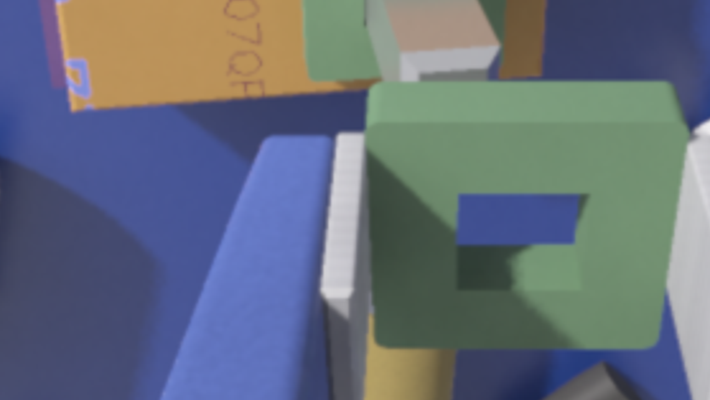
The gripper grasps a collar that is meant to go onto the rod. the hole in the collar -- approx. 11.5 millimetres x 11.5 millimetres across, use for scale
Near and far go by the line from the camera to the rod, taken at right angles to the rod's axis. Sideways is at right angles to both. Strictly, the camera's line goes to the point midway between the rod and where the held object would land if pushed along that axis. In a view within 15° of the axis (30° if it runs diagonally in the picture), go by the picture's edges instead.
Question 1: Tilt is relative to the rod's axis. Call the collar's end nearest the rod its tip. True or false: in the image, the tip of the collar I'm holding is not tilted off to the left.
True

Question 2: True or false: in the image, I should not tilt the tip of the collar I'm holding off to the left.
False

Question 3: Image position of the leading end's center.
(517, 198)

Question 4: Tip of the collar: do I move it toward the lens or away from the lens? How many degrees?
Away from the lens, 3°

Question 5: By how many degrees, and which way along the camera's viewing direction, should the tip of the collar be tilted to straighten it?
3° away from the camera

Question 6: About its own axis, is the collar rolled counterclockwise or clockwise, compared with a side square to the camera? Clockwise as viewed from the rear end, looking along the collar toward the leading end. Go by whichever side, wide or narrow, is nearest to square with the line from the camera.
Clockwise

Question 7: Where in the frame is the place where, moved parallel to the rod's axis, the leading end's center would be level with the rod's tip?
(474, 98)

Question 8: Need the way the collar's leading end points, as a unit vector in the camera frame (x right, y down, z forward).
[0.00, -0.55, 0.83]

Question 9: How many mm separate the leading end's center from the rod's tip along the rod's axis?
19.7 mm

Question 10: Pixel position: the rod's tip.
(452, 101)

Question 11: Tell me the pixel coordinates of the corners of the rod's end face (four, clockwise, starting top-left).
(418, 73), (487, 67), (485, 128), (418, 133)

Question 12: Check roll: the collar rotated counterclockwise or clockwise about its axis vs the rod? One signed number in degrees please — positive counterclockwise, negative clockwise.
1

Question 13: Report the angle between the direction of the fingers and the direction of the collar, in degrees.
0°

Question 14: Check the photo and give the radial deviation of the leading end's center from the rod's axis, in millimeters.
2.3 mm
